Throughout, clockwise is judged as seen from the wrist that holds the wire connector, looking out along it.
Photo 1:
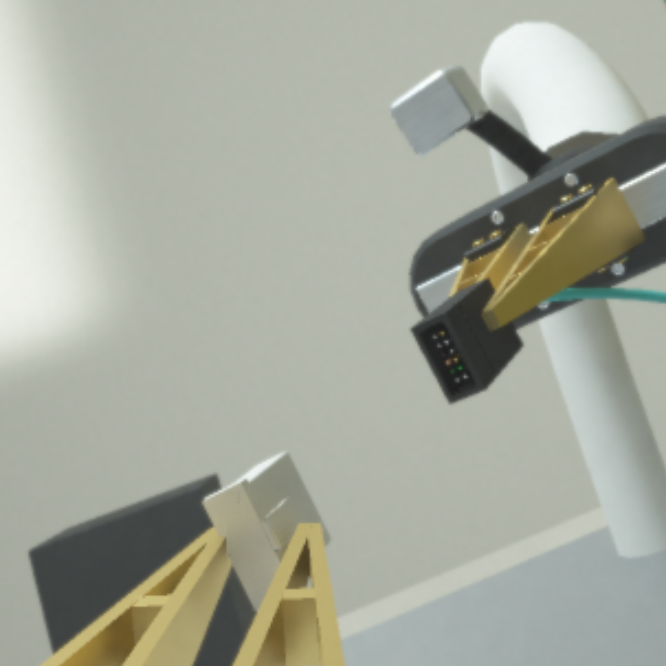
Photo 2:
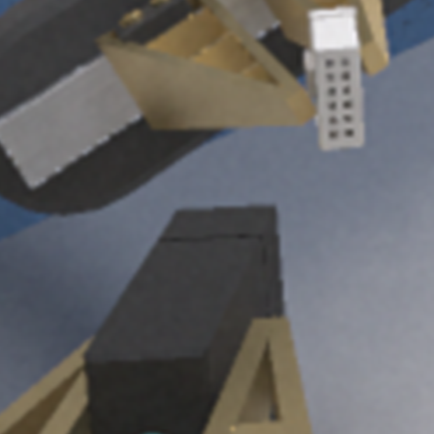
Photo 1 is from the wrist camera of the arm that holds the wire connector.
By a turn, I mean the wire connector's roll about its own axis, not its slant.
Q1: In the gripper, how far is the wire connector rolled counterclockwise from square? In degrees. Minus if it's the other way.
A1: 26
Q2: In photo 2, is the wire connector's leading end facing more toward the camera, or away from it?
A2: Toward
